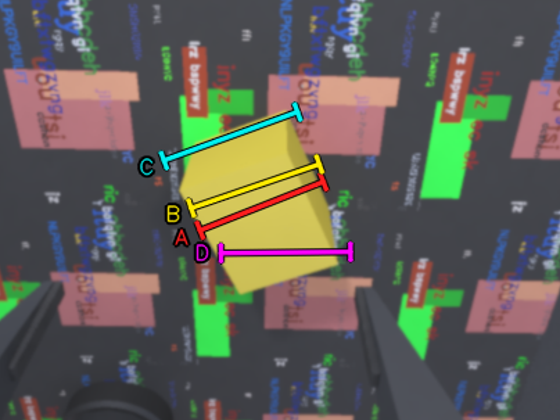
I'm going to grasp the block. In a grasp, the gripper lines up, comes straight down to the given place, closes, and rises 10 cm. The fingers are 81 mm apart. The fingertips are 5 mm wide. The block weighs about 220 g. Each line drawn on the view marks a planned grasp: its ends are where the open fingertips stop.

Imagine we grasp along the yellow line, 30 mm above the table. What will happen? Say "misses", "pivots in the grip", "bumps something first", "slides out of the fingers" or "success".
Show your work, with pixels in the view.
Open fingertips: [191, 208] and [319, 164]
Way in: clear.
The fingers overlap it by 22 mm from their tips.
Width at the pads: 60 mm
Once gripped, the pads press on it head-on.
Weight: about 220 g
Center of mass: [263, 200], 14 mm horizontally from the middle of where it's gripped
The pads can hold that.
Answer: success
